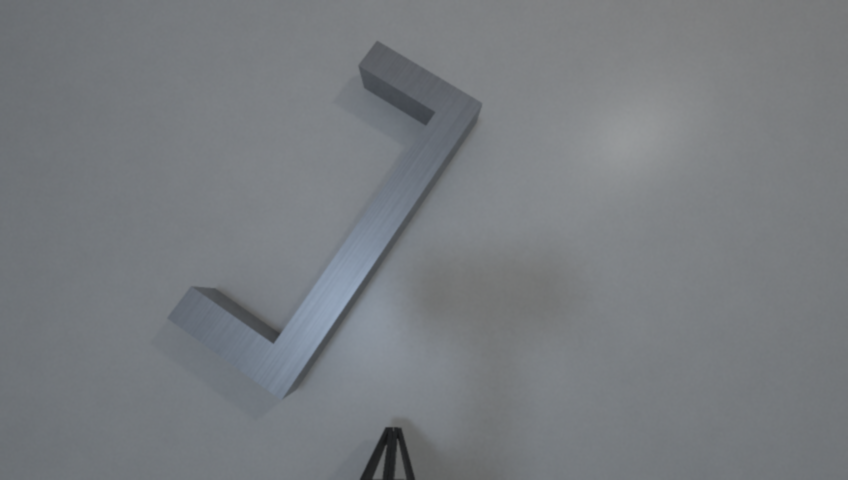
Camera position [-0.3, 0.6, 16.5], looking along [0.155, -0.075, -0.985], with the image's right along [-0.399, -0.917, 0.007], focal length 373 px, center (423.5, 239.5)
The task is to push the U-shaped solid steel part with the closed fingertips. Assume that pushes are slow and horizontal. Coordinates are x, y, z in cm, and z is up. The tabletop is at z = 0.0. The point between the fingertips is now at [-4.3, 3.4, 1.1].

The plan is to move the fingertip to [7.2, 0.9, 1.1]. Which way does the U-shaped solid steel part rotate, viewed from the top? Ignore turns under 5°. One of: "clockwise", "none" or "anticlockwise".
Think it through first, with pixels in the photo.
The push goes from [393, 431] to [346, 150].
In the photo, it goes mostly up.
The center of mass is at [357, 222].
The push's line passes through the center of mass.
Pushing up, through the center of mass, slides it with almost no turn.
Answer: none
